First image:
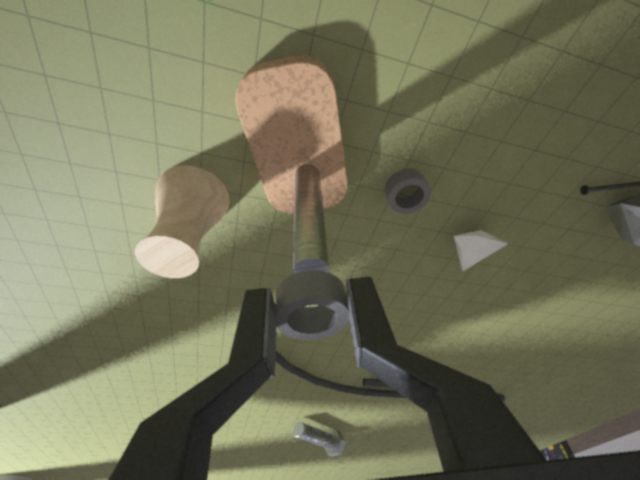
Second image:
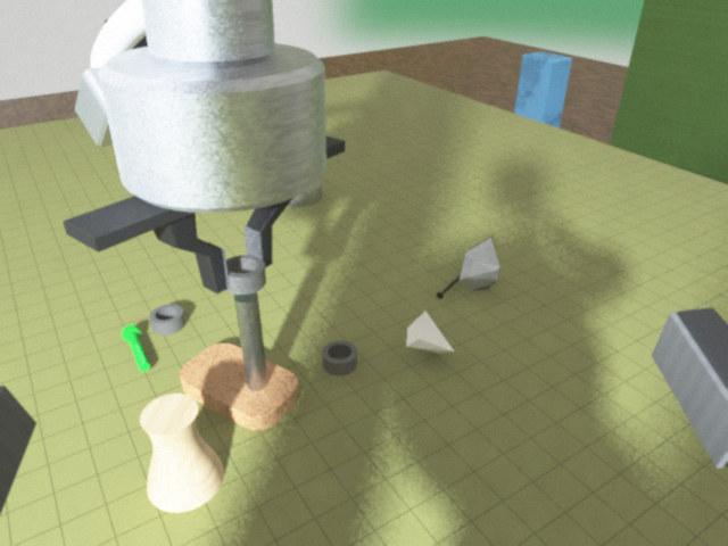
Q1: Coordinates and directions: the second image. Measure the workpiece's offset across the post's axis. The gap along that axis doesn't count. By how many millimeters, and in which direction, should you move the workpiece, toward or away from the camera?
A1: 0.9 mm away from the camera
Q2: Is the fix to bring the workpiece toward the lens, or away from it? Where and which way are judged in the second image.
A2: Away from the lens, 0.9 mm.
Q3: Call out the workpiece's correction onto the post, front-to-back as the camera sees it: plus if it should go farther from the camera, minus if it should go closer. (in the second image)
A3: +0.9 mm
